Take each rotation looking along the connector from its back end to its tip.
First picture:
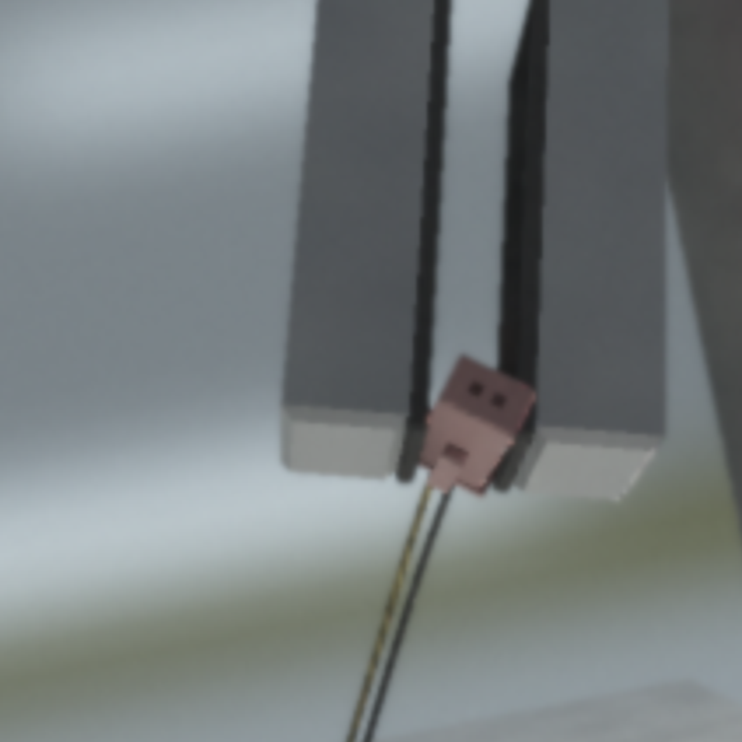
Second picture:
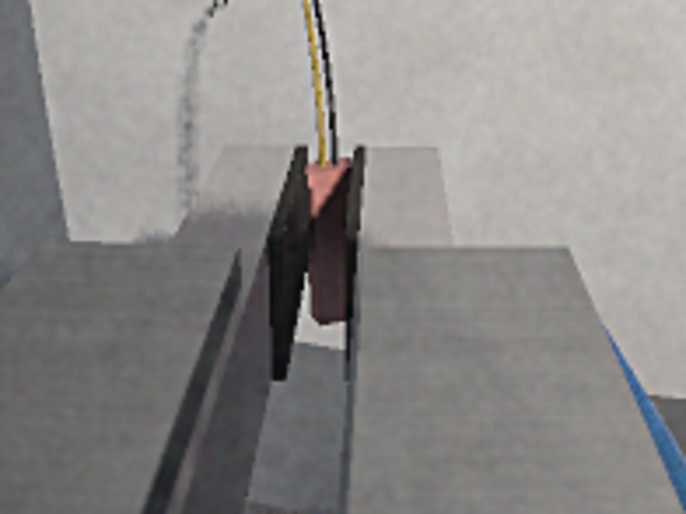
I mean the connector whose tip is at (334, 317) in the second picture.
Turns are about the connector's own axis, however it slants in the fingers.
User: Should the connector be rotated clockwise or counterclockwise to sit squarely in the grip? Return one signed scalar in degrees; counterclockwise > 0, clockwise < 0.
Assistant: -23
